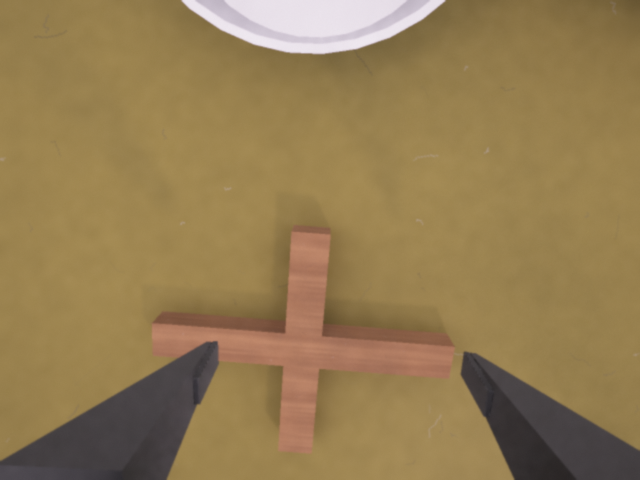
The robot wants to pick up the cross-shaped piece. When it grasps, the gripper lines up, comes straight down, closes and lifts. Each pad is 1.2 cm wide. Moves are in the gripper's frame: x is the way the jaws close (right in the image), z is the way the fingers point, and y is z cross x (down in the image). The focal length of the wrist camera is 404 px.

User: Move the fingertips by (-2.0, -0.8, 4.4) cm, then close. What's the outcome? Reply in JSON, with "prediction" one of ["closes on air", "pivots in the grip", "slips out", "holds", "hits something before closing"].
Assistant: {"prediction": "holds"}
